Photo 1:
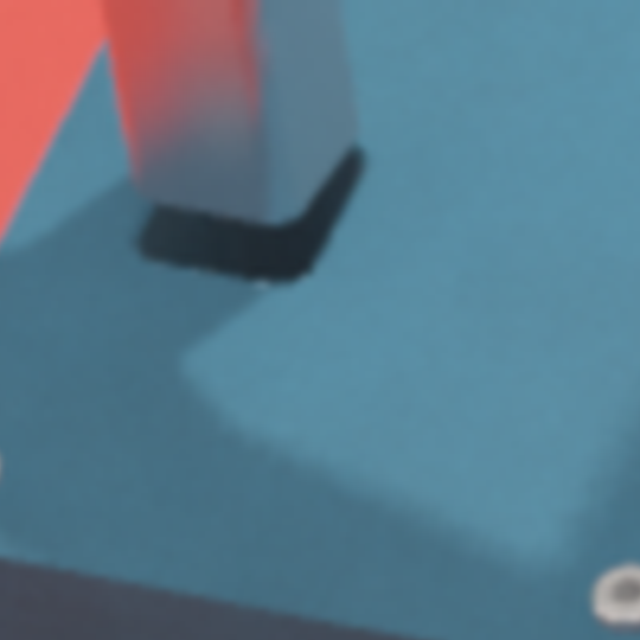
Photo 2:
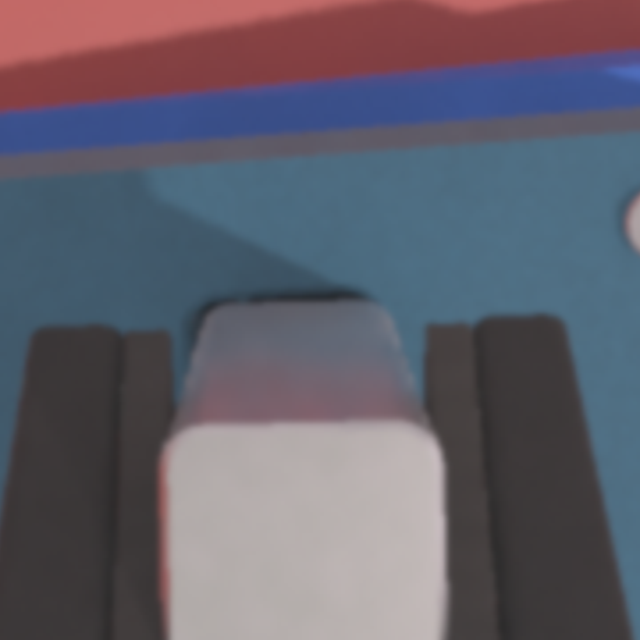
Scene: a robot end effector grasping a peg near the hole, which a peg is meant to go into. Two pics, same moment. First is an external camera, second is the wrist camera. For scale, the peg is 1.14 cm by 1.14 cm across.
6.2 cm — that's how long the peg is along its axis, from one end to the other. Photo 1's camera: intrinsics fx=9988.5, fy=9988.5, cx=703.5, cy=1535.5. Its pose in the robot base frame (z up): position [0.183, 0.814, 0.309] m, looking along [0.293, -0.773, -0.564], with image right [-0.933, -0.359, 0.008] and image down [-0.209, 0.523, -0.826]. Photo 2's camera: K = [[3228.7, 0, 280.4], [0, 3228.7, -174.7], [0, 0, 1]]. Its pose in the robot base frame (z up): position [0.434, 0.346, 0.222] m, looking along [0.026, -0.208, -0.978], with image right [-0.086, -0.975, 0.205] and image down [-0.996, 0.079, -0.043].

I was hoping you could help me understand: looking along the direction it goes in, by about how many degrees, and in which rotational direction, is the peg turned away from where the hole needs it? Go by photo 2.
3° clockwise
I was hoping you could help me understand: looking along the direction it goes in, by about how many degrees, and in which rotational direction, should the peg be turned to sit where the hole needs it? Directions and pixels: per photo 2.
3° counterclockwise
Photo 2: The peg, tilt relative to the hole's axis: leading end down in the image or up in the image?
Down
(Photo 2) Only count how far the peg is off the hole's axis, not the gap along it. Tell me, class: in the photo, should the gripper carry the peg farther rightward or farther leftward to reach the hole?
It should carry it farther leftward.
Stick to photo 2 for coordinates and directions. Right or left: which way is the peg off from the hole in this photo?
It's off to the right.
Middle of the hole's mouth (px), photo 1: (248, 200)
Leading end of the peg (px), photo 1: (248, 161)
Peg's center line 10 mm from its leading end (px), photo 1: (225, 28)
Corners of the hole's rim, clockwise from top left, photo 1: (196, 117), (370, 149), (302, 285), (126, 252)
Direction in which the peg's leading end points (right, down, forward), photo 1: [0.10, 0.71, 0.70]
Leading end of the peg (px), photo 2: (299, 398)
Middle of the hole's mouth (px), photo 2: (288, 393)
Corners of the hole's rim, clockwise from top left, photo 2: (185, 303), (376, 290), (393, 485), (201, 496)
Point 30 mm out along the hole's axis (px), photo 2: (199, 488)
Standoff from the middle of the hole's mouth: 2.4 mm
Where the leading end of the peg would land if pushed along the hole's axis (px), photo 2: (305, 391)
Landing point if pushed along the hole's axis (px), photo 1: (254, 188)
